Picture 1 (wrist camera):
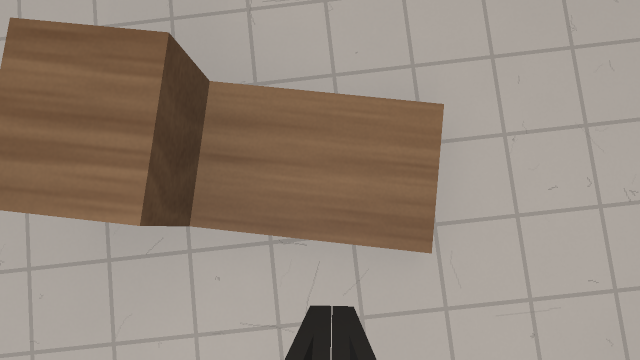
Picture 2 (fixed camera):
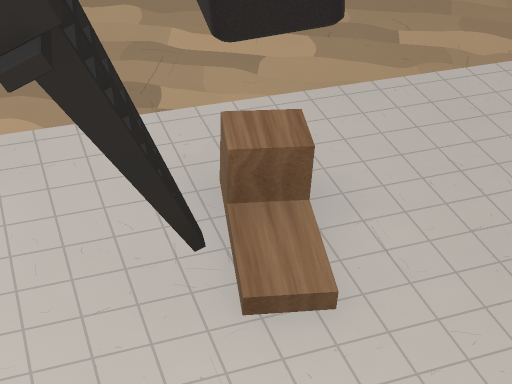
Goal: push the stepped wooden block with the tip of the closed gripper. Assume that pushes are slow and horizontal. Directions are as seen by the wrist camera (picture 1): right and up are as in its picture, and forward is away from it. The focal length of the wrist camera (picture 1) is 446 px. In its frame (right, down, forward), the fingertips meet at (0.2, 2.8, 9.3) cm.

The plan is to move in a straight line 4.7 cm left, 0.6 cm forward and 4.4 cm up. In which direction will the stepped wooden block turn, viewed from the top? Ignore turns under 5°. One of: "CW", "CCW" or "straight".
CW
